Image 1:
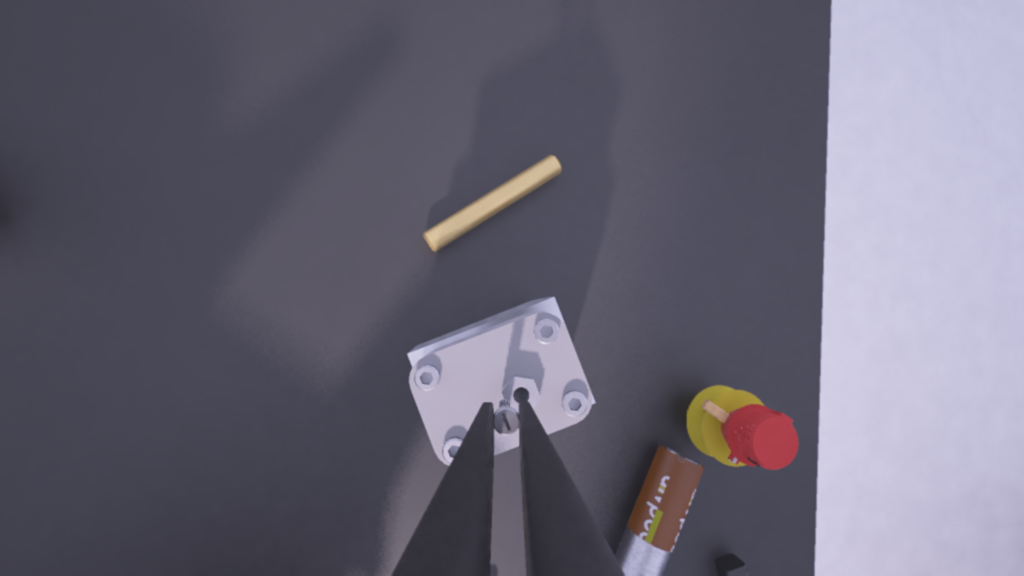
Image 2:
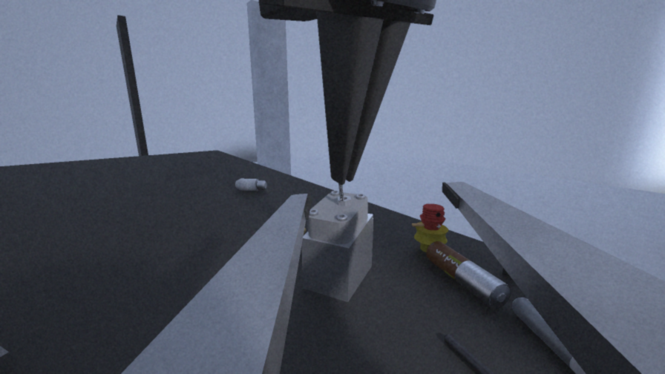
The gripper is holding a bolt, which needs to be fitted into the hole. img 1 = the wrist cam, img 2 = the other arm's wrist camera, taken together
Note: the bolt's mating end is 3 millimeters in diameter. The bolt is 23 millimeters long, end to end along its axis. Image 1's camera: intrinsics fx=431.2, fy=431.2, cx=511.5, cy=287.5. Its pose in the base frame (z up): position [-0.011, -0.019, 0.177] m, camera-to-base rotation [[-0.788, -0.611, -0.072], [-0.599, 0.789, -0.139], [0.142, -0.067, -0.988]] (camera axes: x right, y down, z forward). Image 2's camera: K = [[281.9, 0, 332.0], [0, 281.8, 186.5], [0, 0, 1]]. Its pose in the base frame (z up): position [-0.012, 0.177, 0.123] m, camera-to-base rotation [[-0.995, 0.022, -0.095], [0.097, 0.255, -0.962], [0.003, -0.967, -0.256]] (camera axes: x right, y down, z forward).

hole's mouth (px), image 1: (521, 395)
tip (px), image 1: (504, 404)
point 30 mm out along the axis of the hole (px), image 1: (526, 431)
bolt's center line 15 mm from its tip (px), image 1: (505, 415)
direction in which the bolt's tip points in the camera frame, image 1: [-0.04, 0.11, 0.99]
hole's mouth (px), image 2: (344, 198)
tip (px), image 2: (342, 200)
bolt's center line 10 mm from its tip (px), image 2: (340, 187)
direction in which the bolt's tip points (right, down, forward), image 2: [0.10, 0.95, 0.29]
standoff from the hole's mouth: 0 mm
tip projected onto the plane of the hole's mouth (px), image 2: (342, 201)
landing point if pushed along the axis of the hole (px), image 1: (504, 404)
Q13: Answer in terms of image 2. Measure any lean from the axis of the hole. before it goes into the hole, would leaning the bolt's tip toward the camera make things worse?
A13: yes
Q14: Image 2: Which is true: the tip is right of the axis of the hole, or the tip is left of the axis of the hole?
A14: left
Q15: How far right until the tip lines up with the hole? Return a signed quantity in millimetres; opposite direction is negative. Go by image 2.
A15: +2
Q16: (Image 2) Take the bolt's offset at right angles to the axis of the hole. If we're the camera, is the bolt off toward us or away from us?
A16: toward us
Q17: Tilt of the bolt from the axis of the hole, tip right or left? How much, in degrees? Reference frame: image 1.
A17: left, 1°
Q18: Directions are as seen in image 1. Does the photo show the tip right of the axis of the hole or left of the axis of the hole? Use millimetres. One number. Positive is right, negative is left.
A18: -4
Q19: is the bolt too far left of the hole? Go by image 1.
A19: yes
